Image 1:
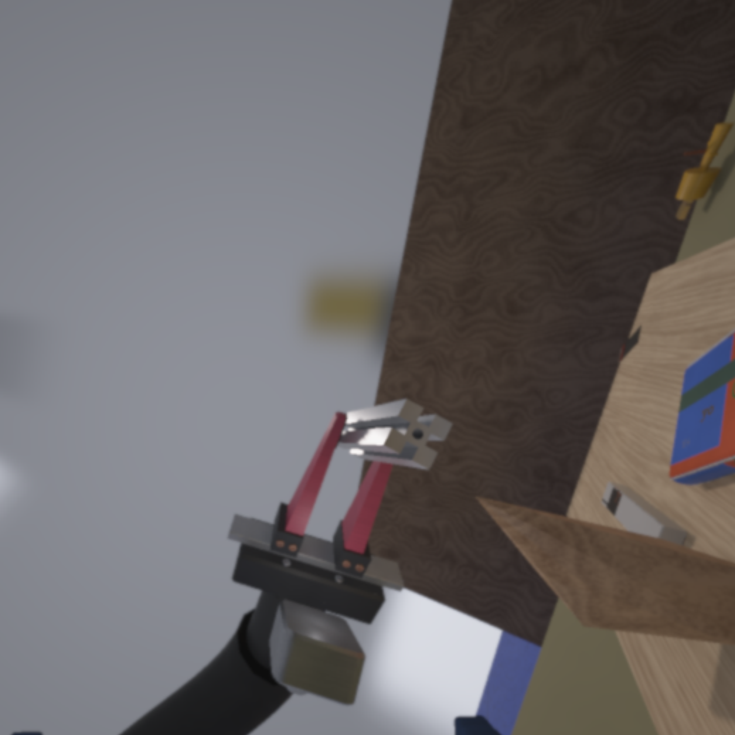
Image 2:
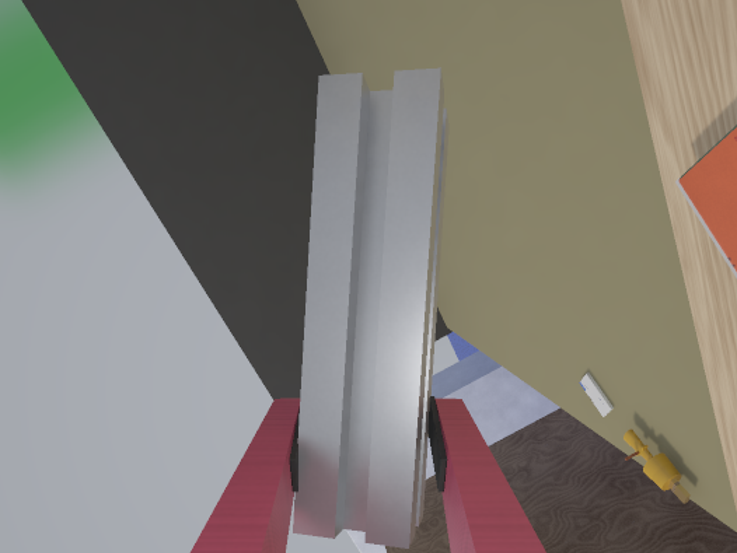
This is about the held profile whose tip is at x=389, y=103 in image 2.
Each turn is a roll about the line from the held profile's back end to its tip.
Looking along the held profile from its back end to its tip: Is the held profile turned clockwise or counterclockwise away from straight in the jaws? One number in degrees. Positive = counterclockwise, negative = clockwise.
12.5
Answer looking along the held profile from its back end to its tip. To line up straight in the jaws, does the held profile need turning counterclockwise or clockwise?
clockwise
